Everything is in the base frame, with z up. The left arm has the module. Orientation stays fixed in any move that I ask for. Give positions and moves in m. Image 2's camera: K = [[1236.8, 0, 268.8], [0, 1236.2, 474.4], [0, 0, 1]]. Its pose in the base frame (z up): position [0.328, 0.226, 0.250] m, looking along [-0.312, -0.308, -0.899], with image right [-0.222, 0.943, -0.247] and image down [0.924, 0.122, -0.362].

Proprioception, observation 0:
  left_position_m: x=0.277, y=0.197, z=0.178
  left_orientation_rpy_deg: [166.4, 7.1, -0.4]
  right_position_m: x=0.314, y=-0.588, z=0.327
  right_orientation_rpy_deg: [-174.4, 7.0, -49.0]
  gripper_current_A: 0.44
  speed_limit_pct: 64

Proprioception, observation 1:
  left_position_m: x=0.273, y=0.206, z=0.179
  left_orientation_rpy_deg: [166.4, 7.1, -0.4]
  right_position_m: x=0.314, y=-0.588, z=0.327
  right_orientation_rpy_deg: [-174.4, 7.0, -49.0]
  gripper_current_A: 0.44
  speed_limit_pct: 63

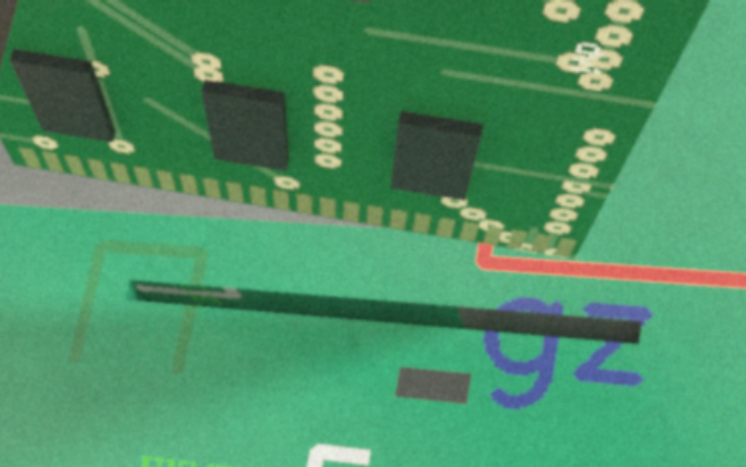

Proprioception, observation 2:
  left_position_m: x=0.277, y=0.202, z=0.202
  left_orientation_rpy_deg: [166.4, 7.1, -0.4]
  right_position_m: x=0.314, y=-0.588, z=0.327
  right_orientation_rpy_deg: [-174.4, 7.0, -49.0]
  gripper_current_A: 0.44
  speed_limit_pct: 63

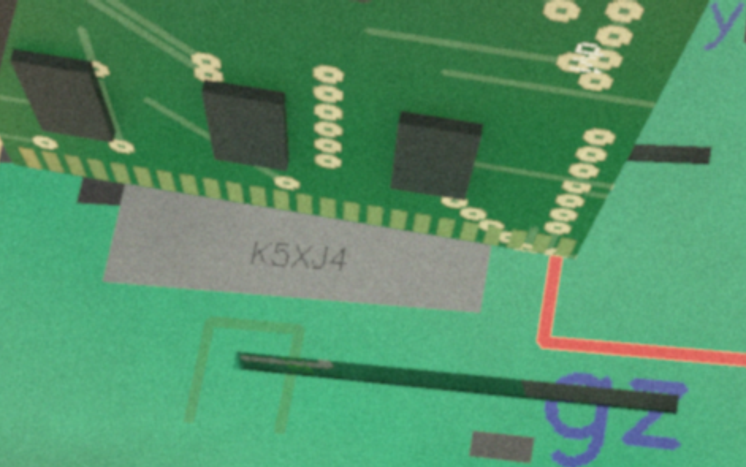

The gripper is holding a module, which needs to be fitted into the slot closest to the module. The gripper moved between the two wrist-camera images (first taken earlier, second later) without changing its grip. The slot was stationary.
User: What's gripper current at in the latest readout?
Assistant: 0.44 A
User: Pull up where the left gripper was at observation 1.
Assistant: x=0.273, y=0.206, z=0.179
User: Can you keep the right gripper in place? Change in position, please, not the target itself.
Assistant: x=0.000, y=0.000, z=0.000
